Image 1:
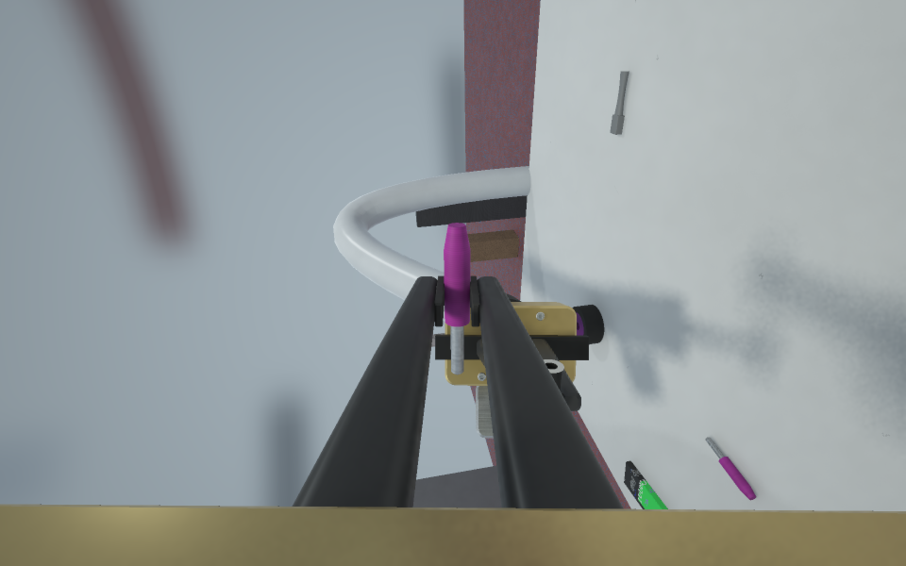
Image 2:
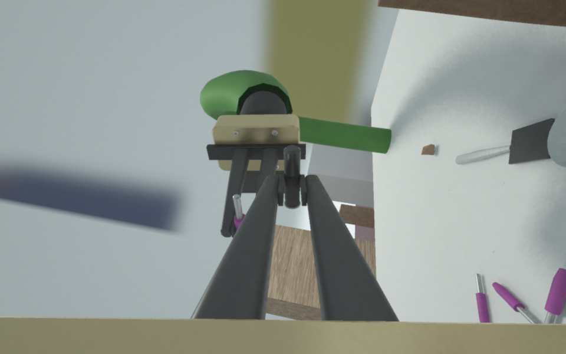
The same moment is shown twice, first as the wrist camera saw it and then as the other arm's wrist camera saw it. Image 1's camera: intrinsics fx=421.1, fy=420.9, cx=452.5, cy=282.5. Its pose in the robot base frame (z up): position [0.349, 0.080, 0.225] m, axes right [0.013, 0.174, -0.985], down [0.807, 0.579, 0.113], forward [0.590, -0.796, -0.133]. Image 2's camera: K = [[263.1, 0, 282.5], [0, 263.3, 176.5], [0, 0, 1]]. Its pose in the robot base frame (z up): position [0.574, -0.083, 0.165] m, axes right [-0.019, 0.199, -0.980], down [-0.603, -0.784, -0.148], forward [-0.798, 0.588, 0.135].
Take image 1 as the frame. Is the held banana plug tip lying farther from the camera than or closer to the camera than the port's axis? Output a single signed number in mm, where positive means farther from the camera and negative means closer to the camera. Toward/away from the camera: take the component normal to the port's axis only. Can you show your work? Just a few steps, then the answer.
Tip at (457, 372), port at (550, 366)
Gap along the axis ≈ 4.0 mm
Pushed straight in, it lands at (457, 383)
Its miss has a component of 24.2 px closer to the camera
Scale that way ≈ 1.66 px/mm
Offset = 24.2 / 1.66 = 14.6 mm
=> -14.6
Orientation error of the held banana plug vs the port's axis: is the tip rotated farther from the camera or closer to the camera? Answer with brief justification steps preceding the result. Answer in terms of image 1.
Tip at (457, 372)
30 mm back along its center line: (457, 283)
If it were straight, that would be at (457, 282)
The difference has a component of 1.4 px closer to the camera
At about 1.27 px/mm, that's 1.4 / 1.27 = 1.1 mm
Its back end leans asin(1.1 / 30) = 2° that way, so its tip points farther from the camera
=> farther
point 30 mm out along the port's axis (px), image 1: (558, 282)
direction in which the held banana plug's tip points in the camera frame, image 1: [0.01, 0.93, 0.38]
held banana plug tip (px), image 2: (236, 195)
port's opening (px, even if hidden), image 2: (292, 203)
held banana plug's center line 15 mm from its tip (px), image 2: (239, 214)
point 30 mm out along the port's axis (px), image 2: (292, 240)
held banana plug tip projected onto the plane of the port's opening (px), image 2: (235, 190)
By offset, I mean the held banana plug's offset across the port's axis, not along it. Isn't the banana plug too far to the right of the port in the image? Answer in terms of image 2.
No
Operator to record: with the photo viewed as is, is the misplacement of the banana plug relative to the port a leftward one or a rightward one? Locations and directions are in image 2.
Leftward
